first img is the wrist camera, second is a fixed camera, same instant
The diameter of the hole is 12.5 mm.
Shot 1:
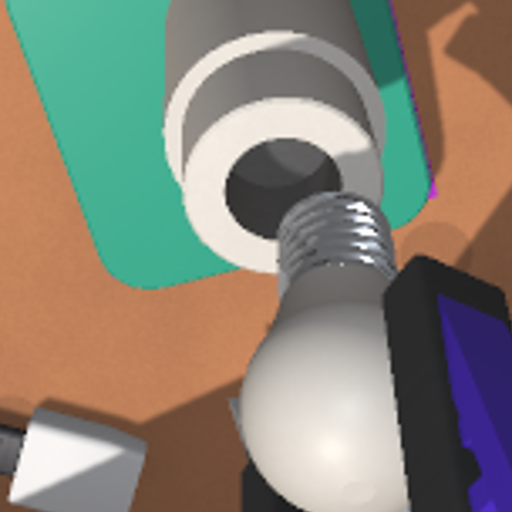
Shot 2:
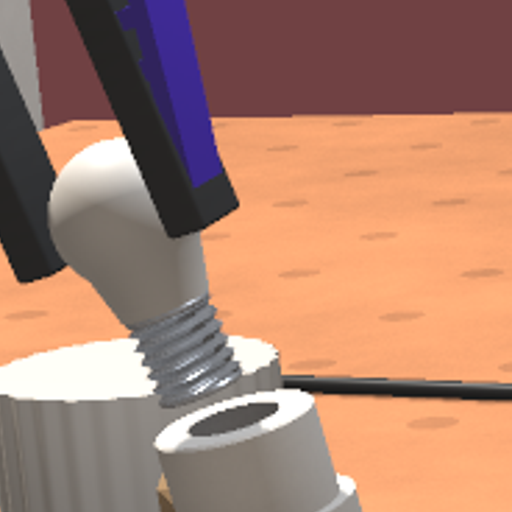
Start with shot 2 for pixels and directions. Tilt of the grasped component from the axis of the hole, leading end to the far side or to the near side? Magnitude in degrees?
Near side, 4°
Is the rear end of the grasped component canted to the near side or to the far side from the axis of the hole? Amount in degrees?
Far side, 4°
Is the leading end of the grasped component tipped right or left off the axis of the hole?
Right
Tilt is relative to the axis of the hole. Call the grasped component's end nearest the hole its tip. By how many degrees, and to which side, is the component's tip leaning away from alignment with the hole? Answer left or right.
7 degrees, right
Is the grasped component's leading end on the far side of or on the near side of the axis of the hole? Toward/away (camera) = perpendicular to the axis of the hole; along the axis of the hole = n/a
Near side
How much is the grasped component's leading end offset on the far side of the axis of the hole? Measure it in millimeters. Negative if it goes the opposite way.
-4.4
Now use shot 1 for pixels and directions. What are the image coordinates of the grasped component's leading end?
[333, 234]
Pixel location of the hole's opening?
[283, 190]
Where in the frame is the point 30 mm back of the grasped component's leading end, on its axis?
[354, 454]
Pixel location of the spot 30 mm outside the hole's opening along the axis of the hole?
[309, 360]
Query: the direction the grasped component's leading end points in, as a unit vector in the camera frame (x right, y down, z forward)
[0.02, -0.56, 0.83]
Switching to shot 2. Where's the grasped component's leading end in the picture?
[202, 390]
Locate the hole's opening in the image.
[233, 418]
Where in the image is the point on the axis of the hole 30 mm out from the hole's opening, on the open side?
[168, 200]
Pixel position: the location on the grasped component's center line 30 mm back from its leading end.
[108, 175]
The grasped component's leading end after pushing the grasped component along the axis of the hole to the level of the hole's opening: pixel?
[215, 432]
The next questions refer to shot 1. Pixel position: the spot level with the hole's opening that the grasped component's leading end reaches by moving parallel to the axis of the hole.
[327, 206]
